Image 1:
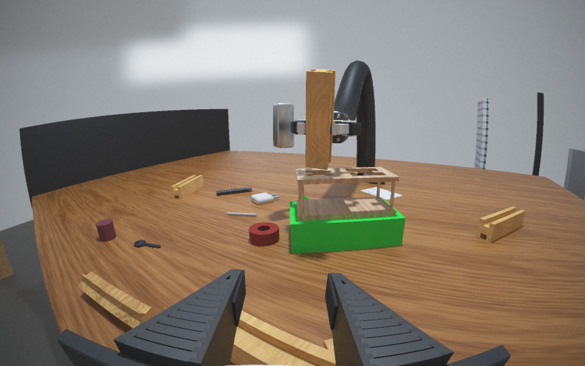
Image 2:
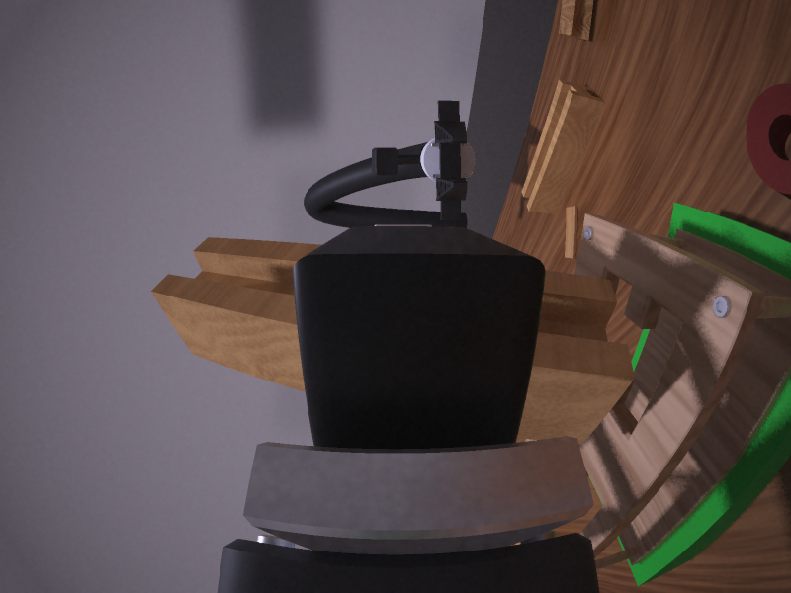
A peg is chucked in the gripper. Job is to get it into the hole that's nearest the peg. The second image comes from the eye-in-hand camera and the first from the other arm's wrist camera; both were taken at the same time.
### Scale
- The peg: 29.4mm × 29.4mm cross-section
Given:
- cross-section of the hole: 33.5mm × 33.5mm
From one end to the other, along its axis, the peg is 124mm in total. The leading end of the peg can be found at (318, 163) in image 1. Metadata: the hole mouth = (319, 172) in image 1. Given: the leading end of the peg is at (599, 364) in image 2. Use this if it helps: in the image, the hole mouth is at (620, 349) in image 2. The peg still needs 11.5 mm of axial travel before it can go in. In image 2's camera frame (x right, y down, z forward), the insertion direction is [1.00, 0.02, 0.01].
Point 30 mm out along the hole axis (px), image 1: (319, 150)
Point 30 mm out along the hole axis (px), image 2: (524, 353)
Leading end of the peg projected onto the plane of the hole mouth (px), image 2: (633, 361)
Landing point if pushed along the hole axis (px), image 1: (318, 171)
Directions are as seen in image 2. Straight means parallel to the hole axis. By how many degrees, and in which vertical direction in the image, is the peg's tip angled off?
9° down
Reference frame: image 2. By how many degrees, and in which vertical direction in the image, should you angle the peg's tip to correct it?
9° up
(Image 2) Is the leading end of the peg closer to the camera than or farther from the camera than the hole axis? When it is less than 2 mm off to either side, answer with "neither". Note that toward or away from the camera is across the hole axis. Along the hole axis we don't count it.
Closer
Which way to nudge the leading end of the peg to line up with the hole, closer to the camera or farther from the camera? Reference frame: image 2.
Farther
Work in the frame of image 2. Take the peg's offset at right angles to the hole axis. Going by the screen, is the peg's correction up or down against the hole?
The correction is up on the screen.
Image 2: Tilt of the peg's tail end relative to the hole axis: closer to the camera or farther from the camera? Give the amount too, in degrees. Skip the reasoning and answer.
15° farther
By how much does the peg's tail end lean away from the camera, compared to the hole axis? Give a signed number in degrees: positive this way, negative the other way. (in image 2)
15
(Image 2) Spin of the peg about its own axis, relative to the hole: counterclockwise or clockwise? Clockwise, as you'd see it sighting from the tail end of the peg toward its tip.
Clockwise
